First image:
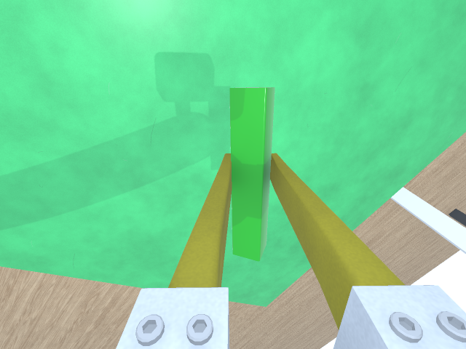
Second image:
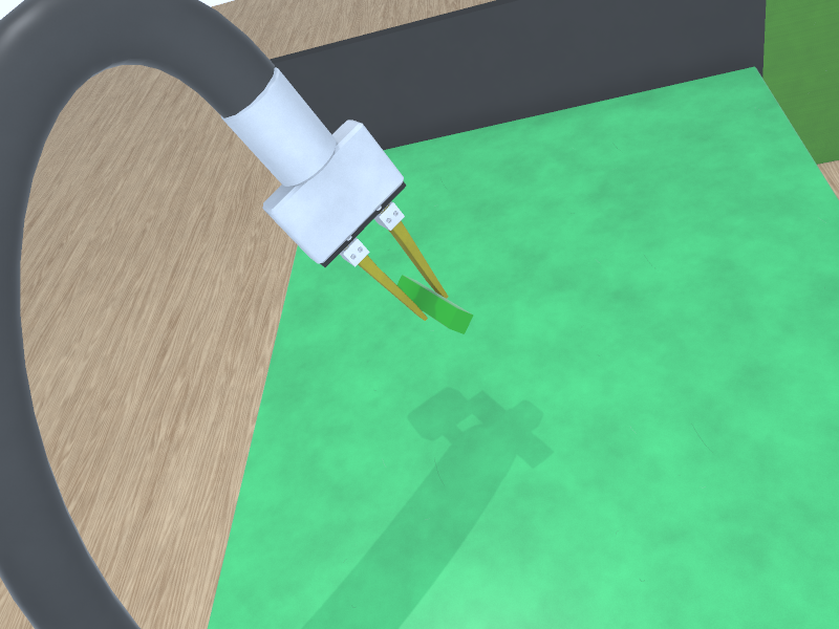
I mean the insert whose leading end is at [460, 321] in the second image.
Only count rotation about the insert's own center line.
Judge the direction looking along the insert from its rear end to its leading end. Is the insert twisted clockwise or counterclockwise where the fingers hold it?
Clockwise
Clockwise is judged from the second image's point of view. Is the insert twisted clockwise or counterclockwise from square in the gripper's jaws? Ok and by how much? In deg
Counterclockwise, 23°
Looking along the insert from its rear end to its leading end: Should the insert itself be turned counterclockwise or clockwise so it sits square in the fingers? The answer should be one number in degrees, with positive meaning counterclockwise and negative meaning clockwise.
23
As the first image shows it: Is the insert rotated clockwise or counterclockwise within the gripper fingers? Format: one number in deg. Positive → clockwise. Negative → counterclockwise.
23
